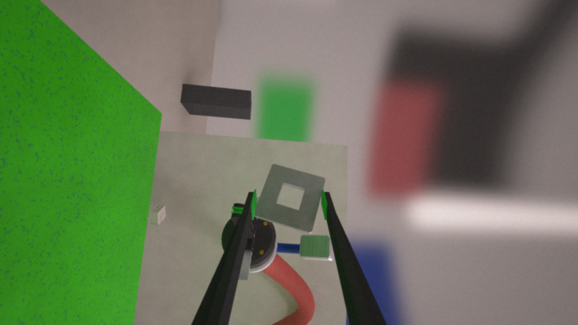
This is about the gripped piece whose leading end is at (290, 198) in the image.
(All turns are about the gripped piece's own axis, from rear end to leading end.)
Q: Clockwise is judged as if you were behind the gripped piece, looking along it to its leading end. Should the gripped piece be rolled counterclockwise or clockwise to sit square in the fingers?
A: counterclockwise
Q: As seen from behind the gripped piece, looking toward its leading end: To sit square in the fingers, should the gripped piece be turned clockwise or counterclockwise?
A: counterclockwise
